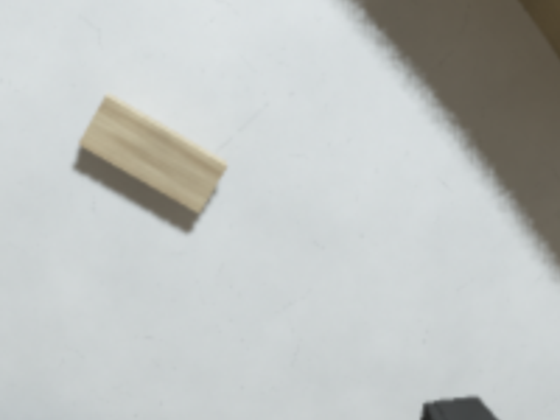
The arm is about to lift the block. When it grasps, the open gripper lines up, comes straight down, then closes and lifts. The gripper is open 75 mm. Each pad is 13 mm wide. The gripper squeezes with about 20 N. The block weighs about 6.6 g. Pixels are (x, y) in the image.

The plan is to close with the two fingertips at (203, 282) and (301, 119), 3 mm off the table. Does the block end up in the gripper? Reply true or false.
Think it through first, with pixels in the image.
Way in: clear.
Between the pads: nothing. They close 10 mm to the side of it.
Answer: false
